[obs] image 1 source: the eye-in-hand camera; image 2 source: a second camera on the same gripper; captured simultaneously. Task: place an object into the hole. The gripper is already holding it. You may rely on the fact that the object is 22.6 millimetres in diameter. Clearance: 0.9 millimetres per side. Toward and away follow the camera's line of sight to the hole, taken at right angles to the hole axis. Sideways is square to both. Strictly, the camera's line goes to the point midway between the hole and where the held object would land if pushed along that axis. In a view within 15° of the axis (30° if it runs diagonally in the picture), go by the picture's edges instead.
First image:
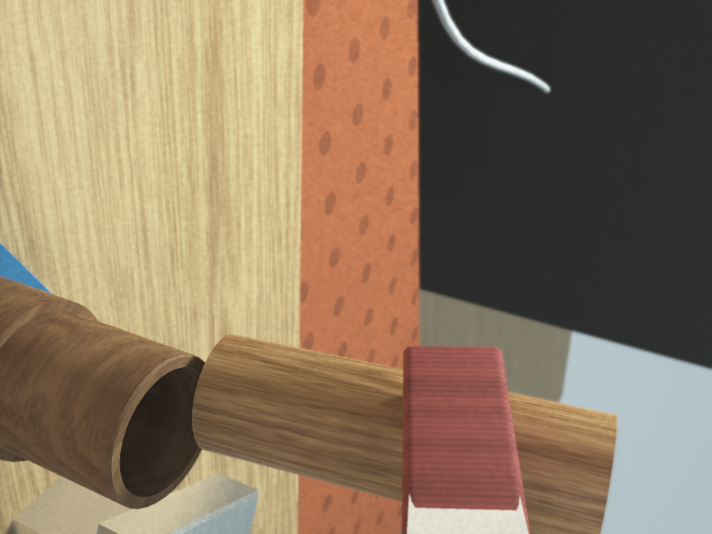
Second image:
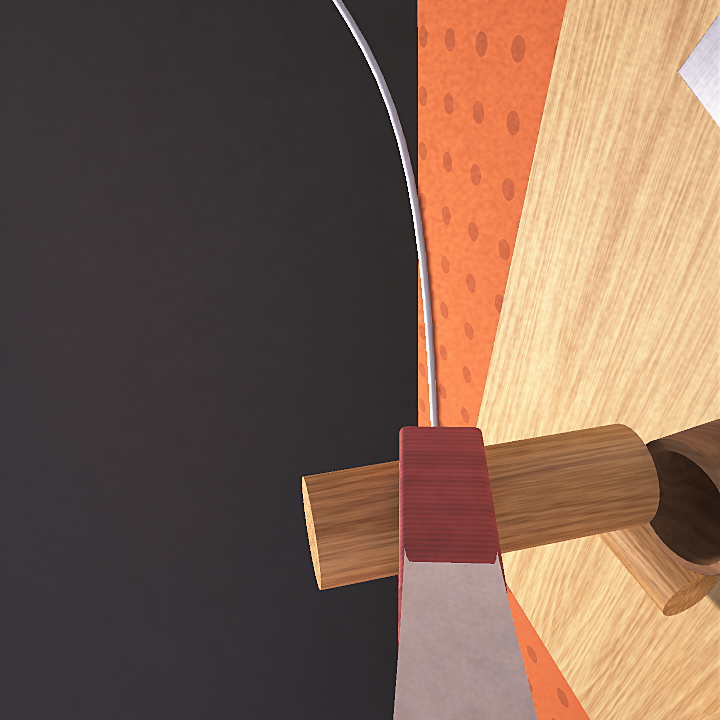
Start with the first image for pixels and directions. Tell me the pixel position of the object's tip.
(221, 391)
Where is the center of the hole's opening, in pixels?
(167, 431)
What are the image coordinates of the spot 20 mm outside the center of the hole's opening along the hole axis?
(258, 469)
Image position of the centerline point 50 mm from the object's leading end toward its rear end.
(478, 452)
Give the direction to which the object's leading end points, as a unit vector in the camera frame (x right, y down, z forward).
[-0.95, -0.17, 0.28]
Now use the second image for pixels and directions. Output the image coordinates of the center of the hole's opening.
(680, 507)
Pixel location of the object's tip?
(626, 473)
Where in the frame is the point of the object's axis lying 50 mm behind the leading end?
(411, 513)
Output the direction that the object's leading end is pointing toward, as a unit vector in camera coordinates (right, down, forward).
[0.97, -0.14, 0.18]
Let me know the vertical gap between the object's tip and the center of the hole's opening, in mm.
3.0 mm
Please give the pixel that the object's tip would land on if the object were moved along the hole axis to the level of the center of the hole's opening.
(637, 470)
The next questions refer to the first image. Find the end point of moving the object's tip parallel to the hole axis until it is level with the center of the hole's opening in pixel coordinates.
(209, 387)
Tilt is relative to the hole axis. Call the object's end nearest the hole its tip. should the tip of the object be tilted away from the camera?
yes
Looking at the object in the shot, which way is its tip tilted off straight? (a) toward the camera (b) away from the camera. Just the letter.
a
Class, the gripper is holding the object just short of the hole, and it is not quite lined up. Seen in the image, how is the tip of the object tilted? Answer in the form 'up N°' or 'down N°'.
down 6.8°
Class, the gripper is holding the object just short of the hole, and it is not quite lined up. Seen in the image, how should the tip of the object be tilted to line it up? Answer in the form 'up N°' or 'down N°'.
up 6.8°
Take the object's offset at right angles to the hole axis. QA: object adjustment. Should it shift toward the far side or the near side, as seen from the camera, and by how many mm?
Near side, 7.3 mm
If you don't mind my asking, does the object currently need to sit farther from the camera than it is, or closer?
closer
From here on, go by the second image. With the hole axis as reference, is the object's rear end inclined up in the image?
Yes
